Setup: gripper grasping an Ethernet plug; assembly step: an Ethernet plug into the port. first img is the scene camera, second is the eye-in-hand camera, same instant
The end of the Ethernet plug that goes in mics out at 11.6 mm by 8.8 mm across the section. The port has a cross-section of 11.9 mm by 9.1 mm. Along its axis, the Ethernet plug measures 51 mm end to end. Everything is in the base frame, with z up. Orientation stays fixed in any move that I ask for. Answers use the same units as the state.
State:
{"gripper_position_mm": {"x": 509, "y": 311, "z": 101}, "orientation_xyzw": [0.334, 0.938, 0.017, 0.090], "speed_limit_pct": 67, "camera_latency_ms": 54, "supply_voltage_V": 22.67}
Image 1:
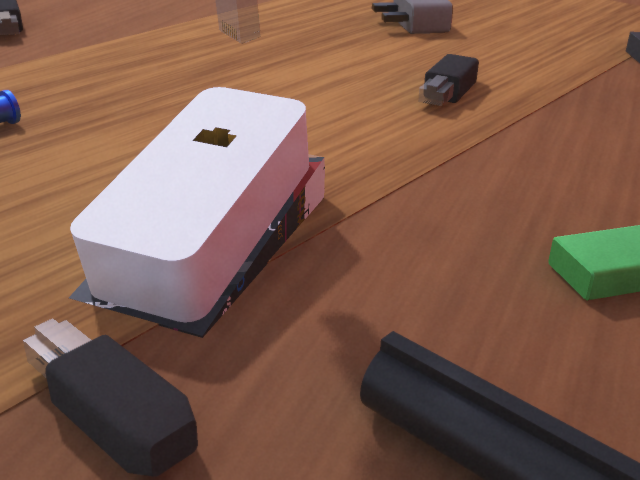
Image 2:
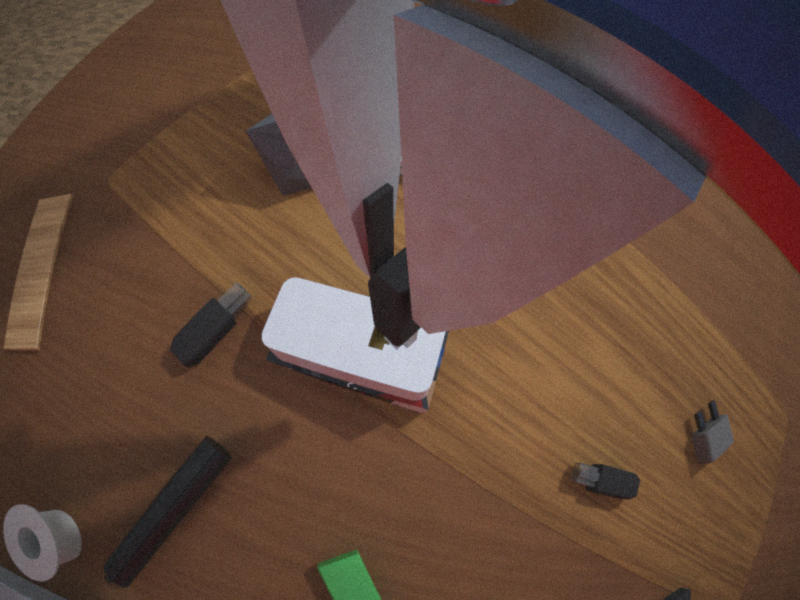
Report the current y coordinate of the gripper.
311
